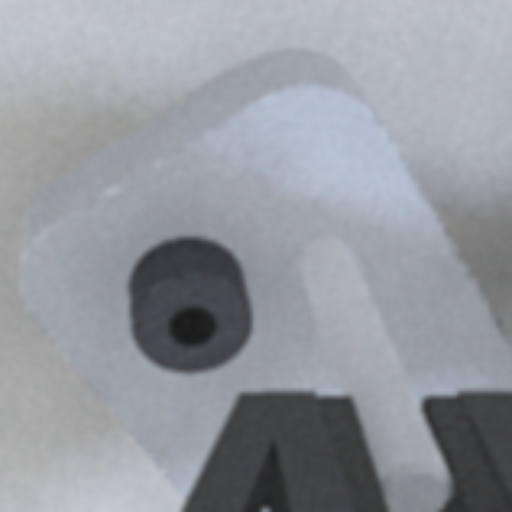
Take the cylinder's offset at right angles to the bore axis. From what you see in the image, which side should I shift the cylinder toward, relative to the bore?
The left
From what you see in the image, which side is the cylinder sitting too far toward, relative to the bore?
The right
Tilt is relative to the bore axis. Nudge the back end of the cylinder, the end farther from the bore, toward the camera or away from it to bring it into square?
Away from it
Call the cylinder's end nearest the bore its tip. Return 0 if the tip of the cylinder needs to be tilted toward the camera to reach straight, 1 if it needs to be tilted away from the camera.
0
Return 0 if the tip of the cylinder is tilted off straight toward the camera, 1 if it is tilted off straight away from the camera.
1
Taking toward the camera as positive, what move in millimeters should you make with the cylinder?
-10 mm
